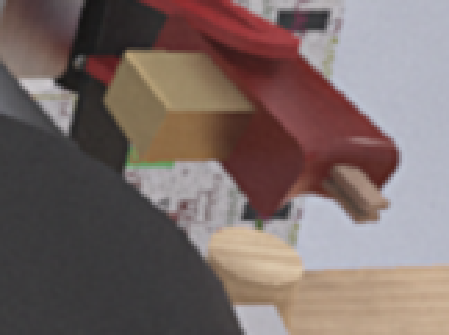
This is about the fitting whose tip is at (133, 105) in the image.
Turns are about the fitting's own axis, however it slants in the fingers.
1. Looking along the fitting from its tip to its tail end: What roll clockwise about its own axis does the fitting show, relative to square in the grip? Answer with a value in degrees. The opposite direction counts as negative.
15
